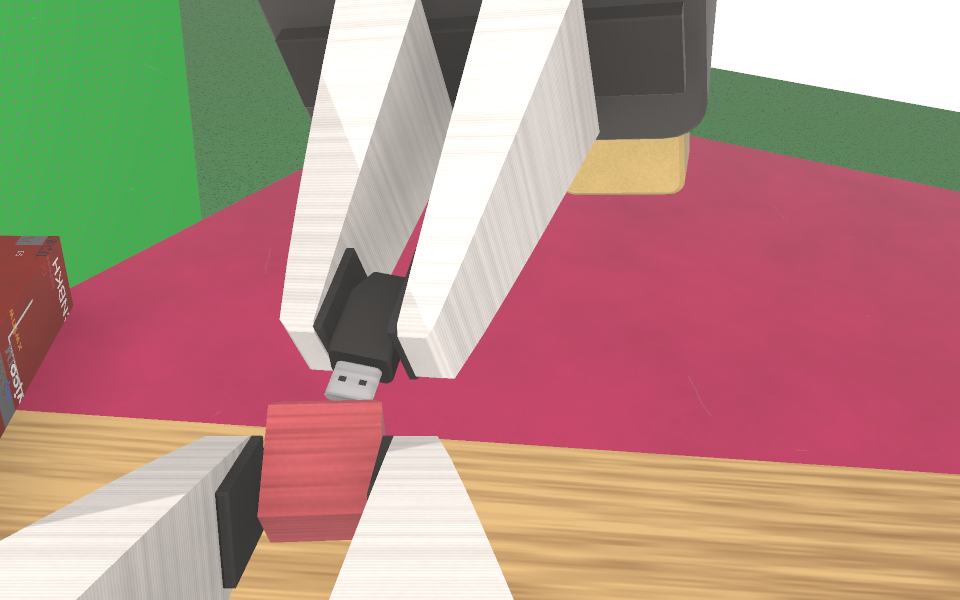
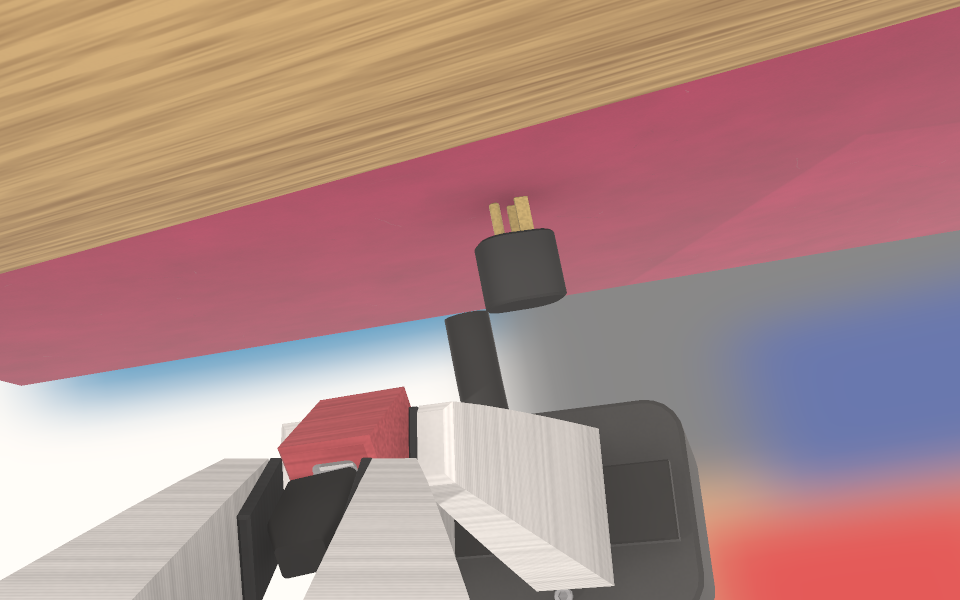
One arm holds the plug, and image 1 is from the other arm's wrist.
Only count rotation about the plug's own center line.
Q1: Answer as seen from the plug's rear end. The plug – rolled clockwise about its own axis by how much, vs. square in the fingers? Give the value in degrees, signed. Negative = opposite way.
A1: -13.6

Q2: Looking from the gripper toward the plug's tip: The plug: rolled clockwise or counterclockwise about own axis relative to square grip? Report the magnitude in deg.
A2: Counterclockwise, 13.6°

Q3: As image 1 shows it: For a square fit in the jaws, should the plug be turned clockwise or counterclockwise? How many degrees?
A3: Counterclockwise, 13.6°

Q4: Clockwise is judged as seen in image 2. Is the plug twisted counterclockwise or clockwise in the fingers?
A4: Counterclockwise
